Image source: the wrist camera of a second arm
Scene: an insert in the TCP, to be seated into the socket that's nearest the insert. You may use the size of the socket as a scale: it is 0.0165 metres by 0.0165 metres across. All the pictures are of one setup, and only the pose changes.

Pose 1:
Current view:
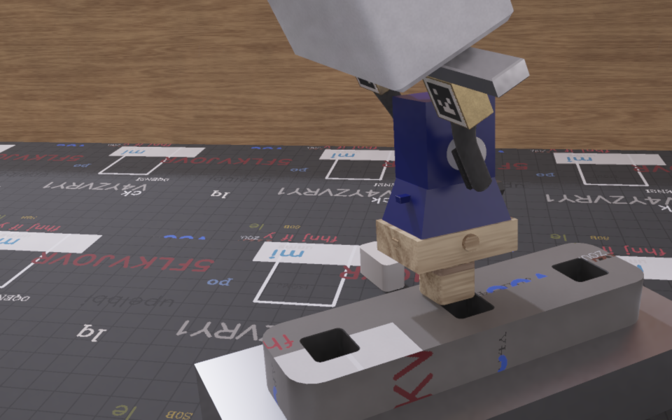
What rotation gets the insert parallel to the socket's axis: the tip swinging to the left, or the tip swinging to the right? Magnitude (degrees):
left, 2°
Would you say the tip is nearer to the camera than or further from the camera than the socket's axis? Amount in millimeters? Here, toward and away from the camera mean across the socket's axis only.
further, 5.0 mm
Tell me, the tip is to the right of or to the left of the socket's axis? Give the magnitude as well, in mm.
left, 6.9 mm
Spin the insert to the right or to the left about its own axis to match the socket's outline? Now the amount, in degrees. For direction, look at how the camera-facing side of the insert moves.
0°
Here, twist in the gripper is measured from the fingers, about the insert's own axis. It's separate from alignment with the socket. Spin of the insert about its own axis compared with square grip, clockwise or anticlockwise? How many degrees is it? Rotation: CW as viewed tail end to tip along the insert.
0°
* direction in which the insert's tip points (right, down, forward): [0.06, 0.96, 0.28]

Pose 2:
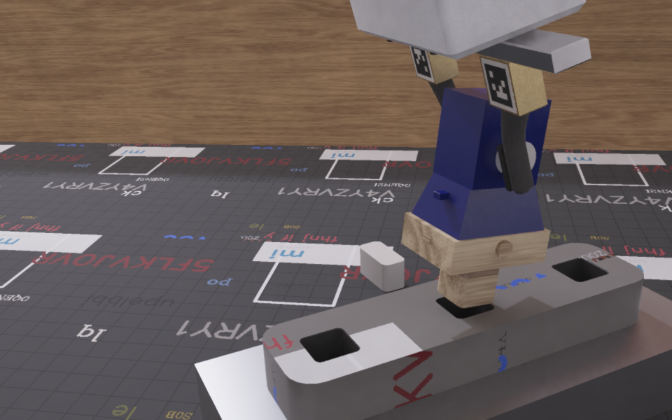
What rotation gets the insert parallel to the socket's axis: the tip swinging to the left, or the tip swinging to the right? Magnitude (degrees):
right, 7°
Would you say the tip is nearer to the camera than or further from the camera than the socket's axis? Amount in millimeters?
0.0 mm
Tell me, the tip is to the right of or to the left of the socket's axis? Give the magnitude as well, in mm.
0.0 mm
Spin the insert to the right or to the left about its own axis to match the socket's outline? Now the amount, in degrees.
left, 2°
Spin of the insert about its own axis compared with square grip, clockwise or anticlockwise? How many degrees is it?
anticlockwise, 10°
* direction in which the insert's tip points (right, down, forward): [-0.09, 0.95, 0.32]

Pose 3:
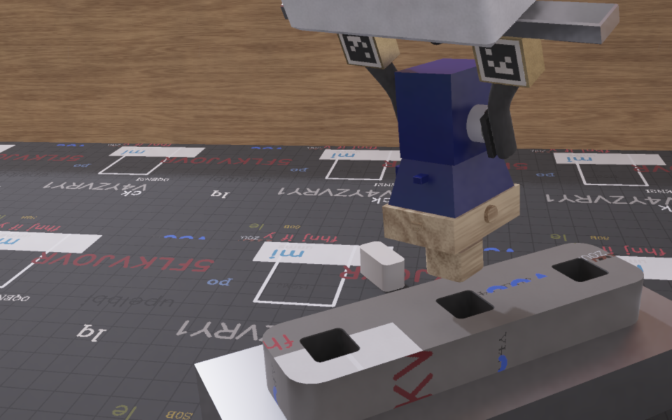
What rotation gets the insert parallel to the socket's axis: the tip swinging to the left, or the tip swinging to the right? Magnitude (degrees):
left, 3°
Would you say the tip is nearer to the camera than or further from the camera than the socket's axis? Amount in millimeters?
further, 3.0 mm
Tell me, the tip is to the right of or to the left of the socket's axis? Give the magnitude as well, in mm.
left, 3.9 mm
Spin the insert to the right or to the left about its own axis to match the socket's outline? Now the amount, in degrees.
left, 22°
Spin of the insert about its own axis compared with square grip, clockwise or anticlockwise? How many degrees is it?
0°
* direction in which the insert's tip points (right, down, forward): [0.09, 0.94, 0.33]

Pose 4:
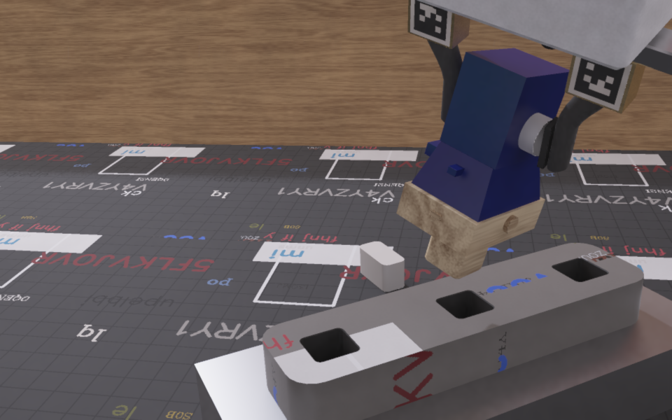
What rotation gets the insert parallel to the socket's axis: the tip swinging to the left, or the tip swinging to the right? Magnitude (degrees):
right, 15°
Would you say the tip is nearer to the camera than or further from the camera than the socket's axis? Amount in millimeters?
nearer, 3.3 mm
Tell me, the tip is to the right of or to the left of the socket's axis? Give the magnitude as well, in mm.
left, 4.9 mm
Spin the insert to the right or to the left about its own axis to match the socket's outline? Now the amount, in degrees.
left, 19°
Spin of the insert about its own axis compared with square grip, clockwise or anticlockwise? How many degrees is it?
clockwise, 8°
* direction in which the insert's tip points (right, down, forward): [-0.20, 0.86, 0.46]

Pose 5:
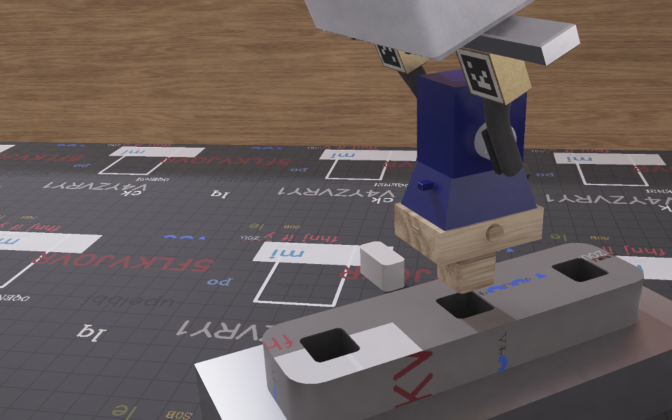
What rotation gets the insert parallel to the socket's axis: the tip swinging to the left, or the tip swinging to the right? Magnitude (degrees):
0°
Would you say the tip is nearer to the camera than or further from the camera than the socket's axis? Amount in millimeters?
0.0 mm
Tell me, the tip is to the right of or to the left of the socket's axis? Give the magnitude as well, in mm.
0.0 mm
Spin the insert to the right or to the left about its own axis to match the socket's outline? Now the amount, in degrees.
0°
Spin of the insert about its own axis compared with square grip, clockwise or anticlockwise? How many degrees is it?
0°
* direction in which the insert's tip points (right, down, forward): [0.04, 0.92, 0.38]

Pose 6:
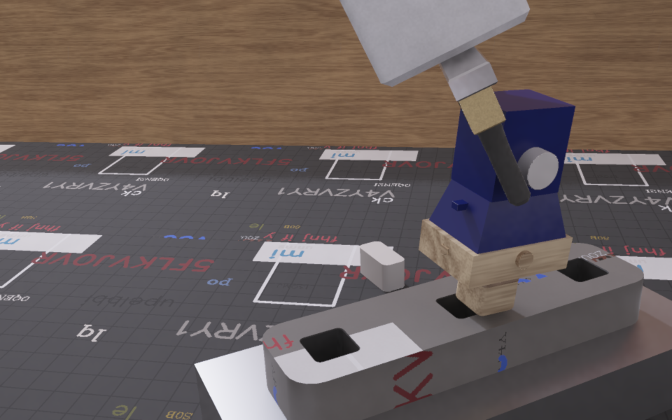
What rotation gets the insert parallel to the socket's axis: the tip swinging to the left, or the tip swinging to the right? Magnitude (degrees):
right, 6°
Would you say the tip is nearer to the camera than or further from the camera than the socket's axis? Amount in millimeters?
nearer, 3.5 mm
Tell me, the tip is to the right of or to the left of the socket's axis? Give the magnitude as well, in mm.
right, 7.1 mm
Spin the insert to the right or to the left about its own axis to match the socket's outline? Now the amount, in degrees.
left, 1°
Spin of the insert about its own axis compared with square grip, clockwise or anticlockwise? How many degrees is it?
anticlockwise, 29°
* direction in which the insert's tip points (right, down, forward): [-0.06, 0.92, 0.39]

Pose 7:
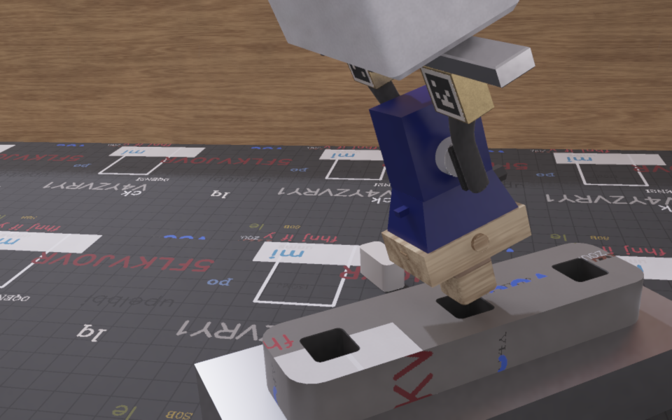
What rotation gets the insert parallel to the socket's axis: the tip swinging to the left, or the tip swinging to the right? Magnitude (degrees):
left, 14°
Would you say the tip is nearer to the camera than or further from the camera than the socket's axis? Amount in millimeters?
further, 1.0 mm
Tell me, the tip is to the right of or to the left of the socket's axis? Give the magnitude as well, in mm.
right, 1.5 mm
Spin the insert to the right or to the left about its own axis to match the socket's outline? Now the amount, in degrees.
0°
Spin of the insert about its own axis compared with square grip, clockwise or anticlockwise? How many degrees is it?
anticlockwise, 1°
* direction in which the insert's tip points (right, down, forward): [0.29, 0.88, 0.38]

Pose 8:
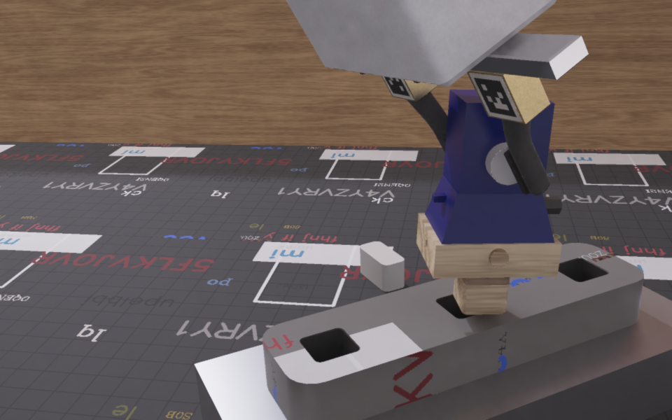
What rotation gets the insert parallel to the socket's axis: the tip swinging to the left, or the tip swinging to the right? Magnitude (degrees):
right, 3°
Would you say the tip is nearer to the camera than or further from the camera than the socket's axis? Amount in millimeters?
nearer, 6.6 mm
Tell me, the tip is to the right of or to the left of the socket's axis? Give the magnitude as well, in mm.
right, 5.1 mm
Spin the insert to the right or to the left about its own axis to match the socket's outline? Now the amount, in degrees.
right, 21°
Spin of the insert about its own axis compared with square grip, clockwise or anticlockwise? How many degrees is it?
clockwise, 20°
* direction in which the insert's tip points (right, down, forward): [-0.02, 0.94, 0.34]
